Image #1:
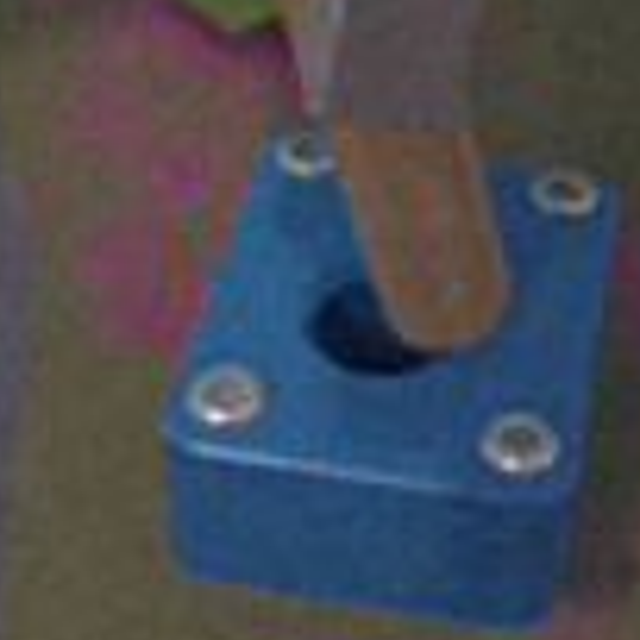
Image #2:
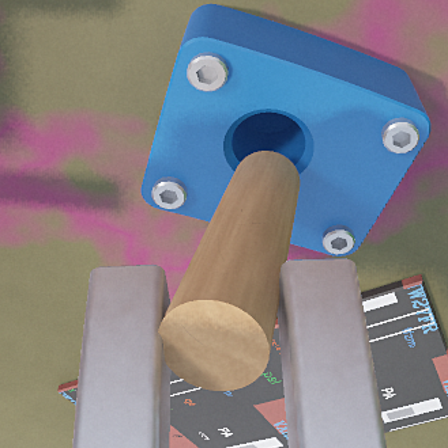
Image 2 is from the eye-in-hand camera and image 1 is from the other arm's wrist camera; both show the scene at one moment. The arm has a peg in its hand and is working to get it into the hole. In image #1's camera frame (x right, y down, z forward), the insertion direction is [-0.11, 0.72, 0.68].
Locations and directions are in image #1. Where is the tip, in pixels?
[446, 296]

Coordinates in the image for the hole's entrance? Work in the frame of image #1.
[382, 315]

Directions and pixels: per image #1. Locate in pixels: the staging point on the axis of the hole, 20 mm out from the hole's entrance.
[393, 153]

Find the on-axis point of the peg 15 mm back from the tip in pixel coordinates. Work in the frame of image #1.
[417, 197]

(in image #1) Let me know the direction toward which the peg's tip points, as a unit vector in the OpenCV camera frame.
[0.12, 0.59, 0.80]

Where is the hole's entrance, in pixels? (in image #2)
[268, 148]

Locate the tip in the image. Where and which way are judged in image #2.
[266, 182]

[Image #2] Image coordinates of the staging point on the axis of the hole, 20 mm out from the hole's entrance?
[269, 218]

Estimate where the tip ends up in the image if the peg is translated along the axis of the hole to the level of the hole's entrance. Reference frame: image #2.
[266, 175]

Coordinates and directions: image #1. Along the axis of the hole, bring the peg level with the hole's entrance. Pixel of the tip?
[444, 313]

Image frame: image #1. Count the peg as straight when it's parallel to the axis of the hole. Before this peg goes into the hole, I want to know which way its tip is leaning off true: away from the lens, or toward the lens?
Away from the lens

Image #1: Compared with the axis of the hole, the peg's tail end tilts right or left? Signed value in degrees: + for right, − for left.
-13.4

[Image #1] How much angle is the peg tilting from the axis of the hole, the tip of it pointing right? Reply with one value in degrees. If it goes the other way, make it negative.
13.4

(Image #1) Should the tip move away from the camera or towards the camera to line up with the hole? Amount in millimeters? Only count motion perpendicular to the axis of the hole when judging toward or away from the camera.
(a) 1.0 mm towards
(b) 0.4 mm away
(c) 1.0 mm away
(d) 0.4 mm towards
a

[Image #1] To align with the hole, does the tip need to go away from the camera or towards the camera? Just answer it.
towards

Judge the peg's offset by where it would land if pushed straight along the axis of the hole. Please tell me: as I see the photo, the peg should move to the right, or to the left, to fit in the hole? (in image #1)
To the left

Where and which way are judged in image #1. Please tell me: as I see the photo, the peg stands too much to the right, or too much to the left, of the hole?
Too much to the right
